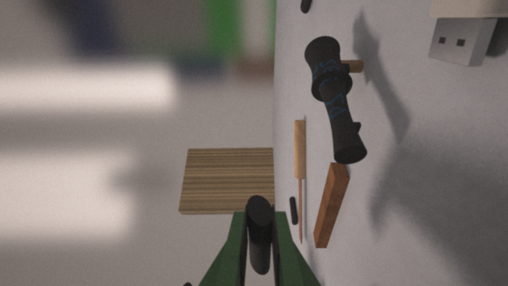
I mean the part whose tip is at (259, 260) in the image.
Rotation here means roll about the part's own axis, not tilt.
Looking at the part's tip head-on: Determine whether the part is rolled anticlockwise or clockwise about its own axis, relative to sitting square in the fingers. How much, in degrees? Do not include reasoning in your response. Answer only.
19° clockwise
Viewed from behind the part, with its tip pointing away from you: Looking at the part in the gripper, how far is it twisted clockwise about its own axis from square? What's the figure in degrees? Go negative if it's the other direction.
-19
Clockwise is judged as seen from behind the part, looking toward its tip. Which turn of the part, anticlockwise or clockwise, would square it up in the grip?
clockwise
